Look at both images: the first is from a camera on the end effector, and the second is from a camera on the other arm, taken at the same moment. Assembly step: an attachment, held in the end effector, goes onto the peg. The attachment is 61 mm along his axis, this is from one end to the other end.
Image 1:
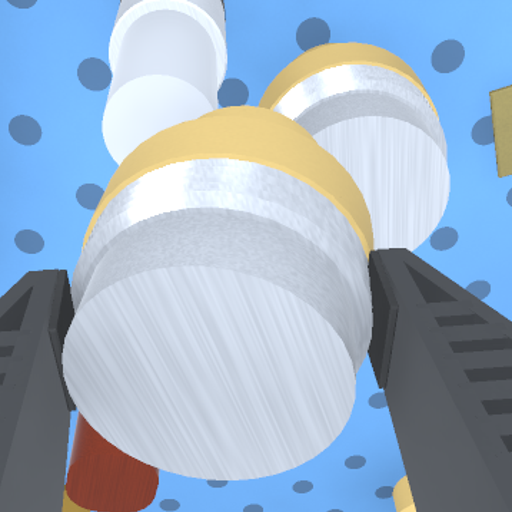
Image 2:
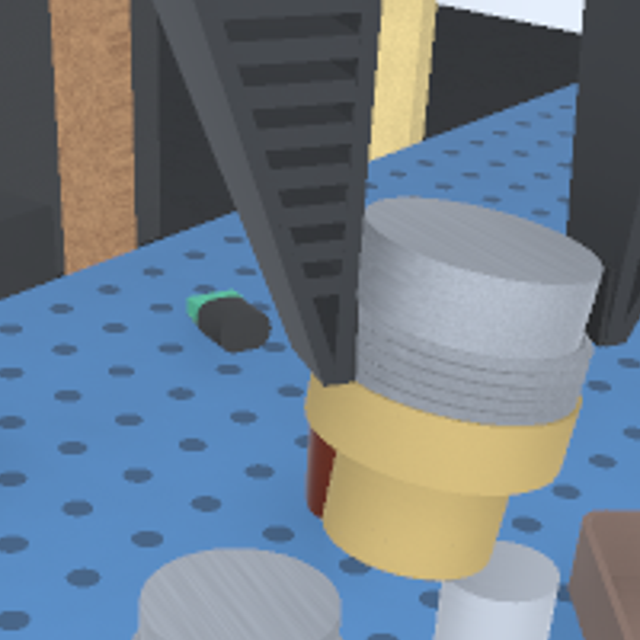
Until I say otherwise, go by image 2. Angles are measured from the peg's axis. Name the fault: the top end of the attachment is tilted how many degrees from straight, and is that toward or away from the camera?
4 degrees away from the camera

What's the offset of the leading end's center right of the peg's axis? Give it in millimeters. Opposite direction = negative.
-20.5

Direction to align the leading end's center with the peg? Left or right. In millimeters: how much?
right, 20.5 mm

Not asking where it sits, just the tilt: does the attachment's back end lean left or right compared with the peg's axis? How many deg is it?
right, 7°

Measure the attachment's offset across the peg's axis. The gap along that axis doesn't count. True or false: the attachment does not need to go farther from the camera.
True

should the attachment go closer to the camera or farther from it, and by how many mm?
closer to the camera, 0.7 mm
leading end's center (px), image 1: (246, 186)
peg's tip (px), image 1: (160, 132)
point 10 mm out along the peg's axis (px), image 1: (158, 154)
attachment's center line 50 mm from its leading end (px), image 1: (217, 339)
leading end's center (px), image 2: (406, 535)
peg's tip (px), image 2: (502, 570)
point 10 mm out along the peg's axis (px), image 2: (509, 528)
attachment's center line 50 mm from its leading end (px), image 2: (468, 298)
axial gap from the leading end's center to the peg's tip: 4.7 mm
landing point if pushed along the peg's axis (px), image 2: (404, 555)
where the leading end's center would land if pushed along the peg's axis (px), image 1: (246, 175)

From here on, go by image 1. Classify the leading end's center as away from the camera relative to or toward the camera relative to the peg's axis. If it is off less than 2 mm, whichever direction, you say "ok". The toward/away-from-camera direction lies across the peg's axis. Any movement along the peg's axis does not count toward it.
away
